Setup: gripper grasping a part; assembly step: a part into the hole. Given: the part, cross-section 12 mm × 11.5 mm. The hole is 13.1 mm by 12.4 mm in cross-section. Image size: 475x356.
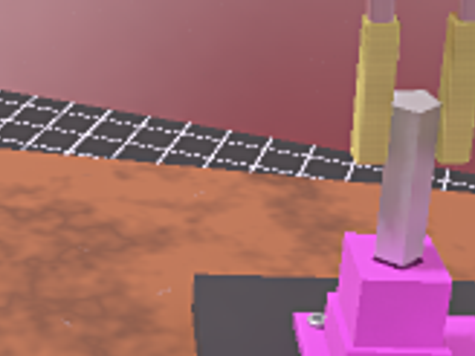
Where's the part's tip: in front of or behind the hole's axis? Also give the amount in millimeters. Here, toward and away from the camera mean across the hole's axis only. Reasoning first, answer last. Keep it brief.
Leading end at (396, 251), hole at (396, 256)
Gap along the axis ≈ 1.8 mm
Pushed straight in, it lands at (395, 257)
Its miss has a component of 0.7 px toward the viewer
Scale that way ≈ 1.97 px/mm
Offset = 0.7 / 1.97 = 0.4 mm
Answer: In front, 0.4 mm
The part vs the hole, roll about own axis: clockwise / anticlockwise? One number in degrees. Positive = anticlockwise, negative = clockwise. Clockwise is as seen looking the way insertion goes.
0
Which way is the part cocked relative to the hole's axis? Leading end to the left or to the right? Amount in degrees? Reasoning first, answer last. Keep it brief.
Leading end at (396, 251)
30 mm back along its center line: (408, 146)
If it were straight, that would be at (412, 141)
The difference has a component of 3.1 px to the left
At about 4.35 px/mm, that's 3.1 / 4.35 = 0.7 mm
Its back end leans asin(0.7 / 30) = 1° that way, so its leading end points to the right
Answer: Right, 1°
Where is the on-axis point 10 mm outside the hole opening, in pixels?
(401, 221)
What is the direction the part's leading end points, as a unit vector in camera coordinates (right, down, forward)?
[0.02, 0.89, 0.45]
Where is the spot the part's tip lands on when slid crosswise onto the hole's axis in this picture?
(397, 250)
